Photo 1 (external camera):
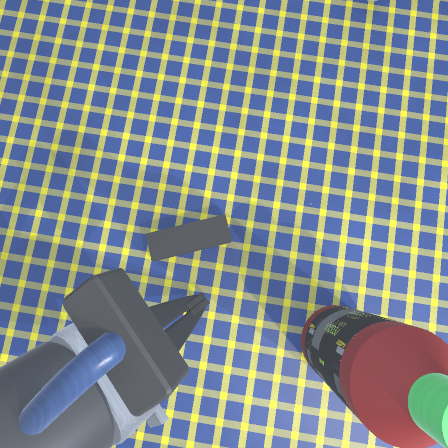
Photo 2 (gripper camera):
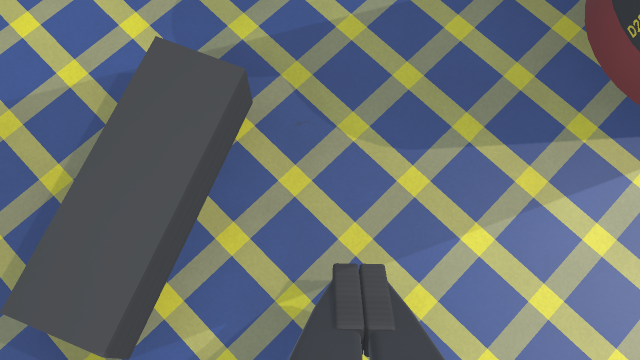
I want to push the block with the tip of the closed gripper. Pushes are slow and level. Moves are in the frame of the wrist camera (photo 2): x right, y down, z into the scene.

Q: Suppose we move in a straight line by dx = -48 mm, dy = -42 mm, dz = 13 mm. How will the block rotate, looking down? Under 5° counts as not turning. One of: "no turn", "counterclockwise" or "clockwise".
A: counterclockwise
